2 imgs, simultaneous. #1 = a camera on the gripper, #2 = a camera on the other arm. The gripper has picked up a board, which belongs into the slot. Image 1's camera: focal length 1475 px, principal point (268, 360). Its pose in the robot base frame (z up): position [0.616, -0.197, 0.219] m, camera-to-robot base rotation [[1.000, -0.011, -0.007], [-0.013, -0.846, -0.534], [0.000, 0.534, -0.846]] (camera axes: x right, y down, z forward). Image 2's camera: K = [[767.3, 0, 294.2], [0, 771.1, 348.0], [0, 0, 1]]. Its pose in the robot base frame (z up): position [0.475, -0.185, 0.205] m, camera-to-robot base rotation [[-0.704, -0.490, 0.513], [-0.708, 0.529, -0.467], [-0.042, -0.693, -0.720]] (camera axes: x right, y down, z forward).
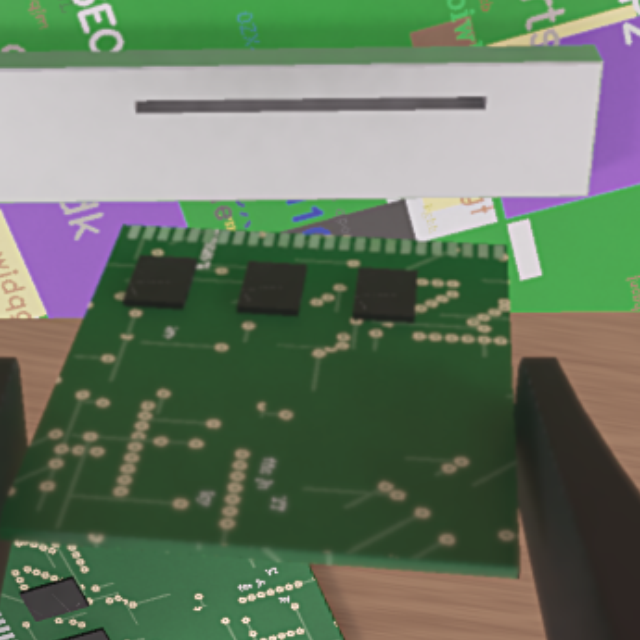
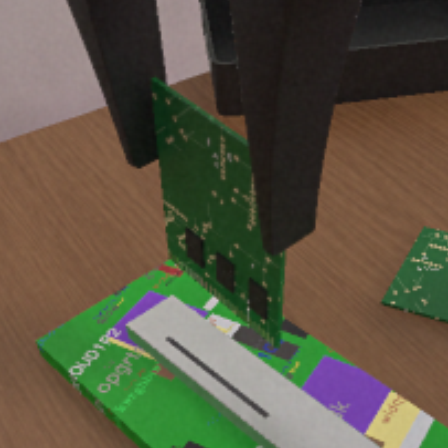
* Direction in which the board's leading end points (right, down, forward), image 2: [-0.05, 0.64, 0.77]
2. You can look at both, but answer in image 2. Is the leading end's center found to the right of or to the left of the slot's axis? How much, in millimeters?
6.1 mm right
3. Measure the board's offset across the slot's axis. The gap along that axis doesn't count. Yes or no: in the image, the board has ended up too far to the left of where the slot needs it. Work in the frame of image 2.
No
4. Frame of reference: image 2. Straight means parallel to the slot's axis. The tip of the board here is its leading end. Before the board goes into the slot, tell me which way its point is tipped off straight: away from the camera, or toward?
Away
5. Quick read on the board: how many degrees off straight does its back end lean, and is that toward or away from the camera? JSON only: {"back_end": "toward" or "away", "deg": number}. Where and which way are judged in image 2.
{"back_end": "toward", "deg": 5}
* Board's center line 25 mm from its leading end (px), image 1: (293, 339)
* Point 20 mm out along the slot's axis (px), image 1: (314, 162)
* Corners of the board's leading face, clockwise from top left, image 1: (127, 223), (502, 243), (501, 254), (127, 234)
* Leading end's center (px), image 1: (312, 238)
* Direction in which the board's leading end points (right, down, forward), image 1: [0.11, -0.55, 0.83]
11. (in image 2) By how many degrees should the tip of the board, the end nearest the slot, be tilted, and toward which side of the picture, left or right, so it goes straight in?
5° to the right
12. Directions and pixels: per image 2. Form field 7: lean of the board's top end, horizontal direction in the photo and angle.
Right, 5°
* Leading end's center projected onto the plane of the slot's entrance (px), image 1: (307, 149)
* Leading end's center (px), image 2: (222, 300)
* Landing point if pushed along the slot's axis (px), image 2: (231, 364)
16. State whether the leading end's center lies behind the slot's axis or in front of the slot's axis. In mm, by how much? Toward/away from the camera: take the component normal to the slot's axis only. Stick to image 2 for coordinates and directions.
3.7 mm behind
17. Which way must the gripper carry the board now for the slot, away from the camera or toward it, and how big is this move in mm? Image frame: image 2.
Toward the camera, 3.7 mm.
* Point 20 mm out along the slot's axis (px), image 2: (207, 332)
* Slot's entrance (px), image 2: (214, 375)
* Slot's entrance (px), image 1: (310, 105)
